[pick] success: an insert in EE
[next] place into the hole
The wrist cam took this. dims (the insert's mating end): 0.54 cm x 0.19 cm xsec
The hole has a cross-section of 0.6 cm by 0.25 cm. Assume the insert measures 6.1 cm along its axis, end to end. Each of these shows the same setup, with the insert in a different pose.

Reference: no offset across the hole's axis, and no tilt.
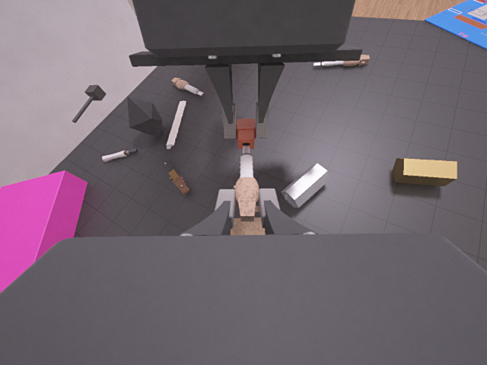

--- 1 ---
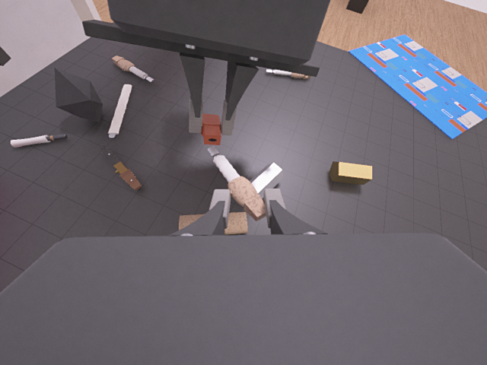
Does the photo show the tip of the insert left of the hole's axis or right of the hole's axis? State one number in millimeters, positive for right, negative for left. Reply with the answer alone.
-2.1

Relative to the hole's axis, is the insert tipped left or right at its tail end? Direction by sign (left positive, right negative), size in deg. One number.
-21

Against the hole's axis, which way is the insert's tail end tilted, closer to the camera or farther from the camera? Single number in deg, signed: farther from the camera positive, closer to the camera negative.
4

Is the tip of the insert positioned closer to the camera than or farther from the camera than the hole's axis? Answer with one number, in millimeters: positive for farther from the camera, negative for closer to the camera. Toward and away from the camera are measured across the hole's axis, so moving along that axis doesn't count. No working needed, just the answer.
-2.7
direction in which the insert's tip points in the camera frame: [-0.53, -0.68, 0.50]

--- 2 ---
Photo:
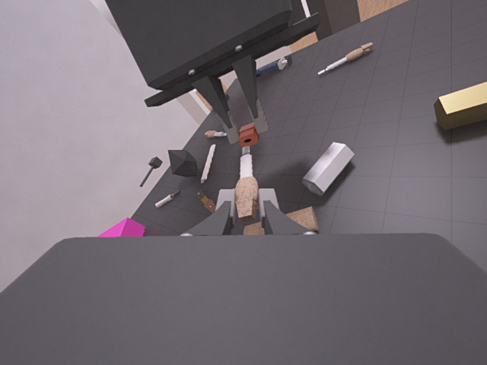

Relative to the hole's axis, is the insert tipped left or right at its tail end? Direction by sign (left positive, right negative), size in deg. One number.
-10

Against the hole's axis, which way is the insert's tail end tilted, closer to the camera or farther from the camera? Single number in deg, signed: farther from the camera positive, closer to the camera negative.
14

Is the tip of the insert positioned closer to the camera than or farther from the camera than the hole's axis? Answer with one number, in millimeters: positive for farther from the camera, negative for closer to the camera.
1.1
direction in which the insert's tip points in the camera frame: [0.00, -0.73, 0.69]

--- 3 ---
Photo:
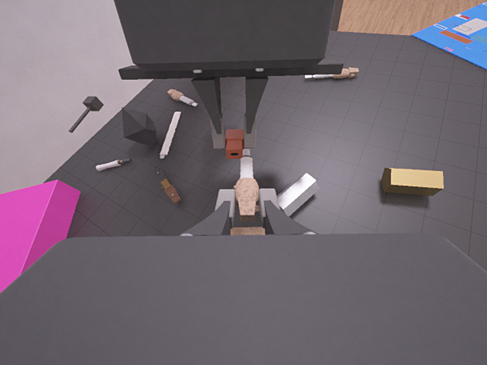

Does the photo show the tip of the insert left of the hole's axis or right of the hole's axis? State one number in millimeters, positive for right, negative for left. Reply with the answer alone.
8.7

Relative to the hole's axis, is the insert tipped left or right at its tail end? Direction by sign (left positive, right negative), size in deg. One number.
0

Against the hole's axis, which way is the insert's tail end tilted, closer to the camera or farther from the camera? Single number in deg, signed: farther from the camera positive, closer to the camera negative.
0

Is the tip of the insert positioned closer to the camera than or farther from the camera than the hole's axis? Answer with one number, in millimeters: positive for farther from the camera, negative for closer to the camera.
-4.3
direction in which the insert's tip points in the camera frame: [0.00, -0.69, 0.72]

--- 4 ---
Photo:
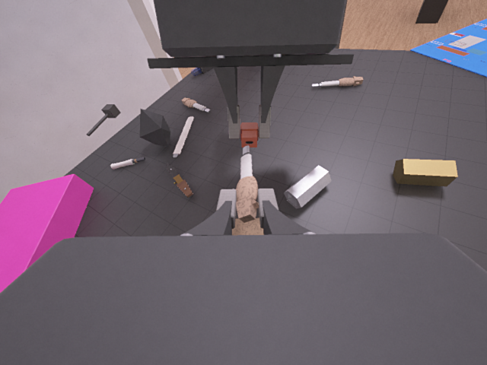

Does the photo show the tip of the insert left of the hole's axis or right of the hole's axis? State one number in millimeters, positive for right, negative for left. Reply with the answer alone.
-2.5

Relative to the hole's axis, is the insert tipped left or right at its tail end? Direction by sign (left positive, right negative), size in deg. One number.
-1

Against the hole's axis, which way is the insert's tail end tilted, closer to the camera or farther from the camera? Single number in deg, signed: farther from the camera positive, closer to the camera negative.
9

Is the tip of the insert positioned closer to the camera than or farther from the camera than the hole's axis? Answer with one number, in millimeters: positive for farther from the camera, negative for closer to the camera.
-1.9
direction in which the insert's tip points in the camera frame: [0.00, -0.73, 0.69]

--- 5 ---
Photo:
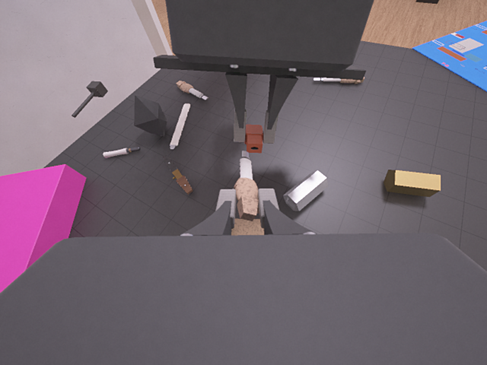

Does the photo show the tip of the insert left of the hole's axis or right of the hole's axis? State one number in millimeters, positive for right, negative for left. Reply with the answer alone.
-7.2

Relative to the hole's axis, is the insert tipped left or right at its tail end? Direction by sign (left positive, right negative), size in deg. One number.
-1

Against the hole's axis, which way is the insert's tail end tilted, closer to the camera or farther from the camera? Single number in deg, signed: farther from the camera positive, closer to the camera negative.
-4

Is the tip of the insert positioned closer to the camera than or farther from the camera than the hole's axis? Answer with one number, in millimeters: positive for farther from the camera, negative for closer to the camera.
-3.5
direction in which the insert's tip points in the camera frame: [-0.02, -0.66, 0.75]

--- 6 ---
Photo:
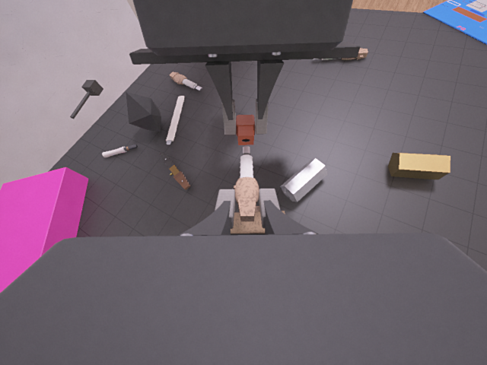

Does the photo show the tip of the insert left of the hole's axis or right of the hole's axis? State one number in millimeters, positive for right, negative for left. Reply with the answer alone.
0.0

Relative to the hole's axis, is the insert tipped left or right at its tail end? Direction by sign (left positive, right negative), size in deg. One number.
1

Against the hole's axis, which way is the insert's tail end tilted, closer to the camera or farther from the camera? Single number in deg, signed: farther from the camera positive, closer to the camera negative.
-2

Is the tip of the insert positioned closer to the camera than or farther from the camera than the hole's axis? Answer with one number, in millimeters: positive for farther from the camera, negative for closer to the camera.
0.0
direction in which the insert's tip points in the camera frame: [0.00, -0.73, 0.69]

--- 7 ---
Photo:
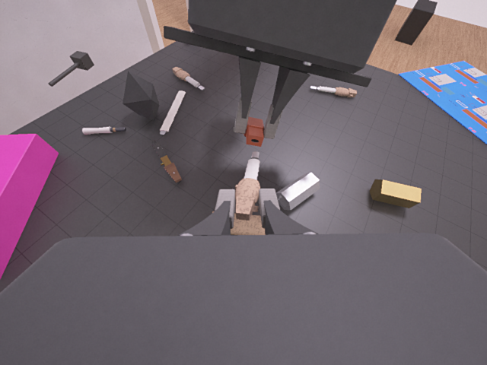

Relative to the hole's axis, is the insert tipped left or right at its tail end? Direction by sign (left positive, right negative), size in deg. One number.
9

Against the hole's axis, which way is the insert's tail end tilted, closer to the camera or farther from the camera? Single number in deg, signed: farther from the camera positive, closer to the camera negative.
-4

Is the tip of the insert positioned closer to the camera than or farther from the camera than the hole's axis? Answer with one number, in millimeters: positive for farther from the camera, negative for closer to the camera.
3.3
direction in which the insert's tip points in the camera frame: [0.16, -0.65, 0.74]
